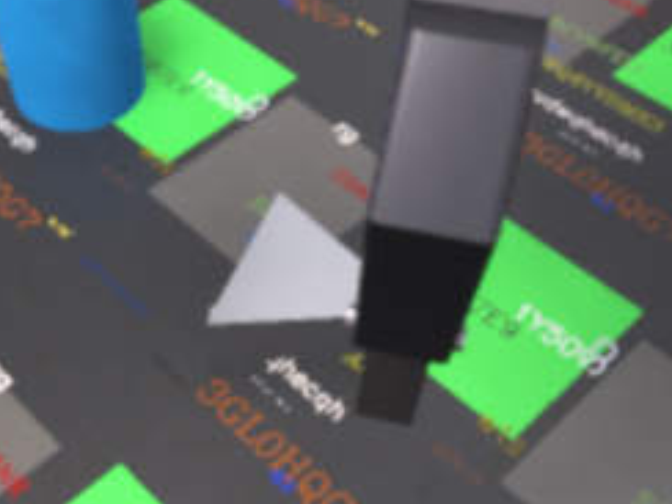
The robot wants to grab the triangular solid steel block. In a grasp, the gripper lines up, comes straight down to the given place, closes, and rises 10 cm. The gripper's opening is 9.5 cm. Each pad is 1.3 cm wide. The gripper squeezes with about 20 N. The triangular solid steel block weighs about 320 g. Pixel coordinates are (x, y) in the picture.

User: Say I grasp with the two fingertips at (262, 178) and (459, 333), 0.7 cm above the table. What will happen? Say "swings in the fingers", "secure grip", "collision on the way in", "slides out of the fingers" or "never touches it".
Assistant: never touches it
